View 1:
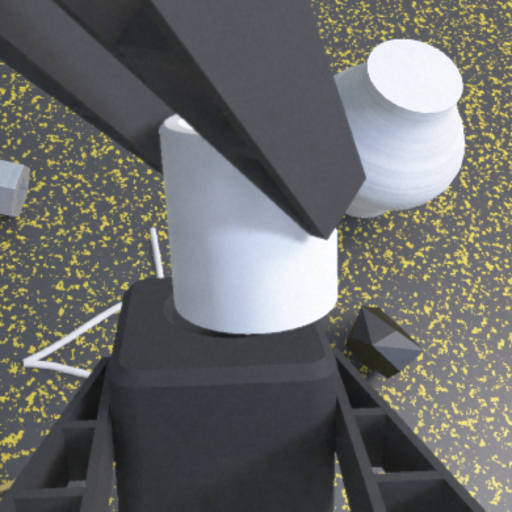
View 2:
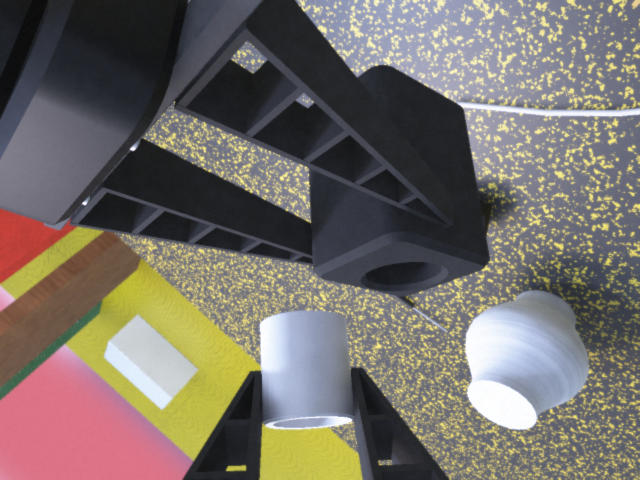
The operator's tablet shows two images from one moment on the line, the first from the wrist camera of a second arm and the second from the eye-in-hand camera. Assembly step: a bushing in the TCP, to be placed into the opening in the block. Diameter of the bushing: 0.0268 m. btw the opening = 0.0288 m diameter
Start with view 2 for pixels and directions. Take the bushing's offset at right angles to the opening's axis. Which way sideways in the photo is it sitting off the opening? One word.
left
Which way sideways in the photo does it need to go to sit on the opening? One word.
right
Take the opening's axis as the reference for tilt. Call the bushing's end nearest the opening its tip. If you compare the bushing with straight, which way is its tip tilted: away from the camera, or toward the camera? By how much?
Away from the camera, 2 degrees
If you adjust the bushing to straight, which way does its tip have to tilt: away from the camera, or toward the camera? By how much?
Toward the camera, 2 degrees
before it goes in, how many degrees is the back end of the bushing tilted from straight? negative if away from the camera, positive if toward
+2°
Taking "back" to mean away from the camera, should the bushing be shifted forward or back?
back
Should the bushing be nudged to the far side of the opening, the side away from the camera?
Yes
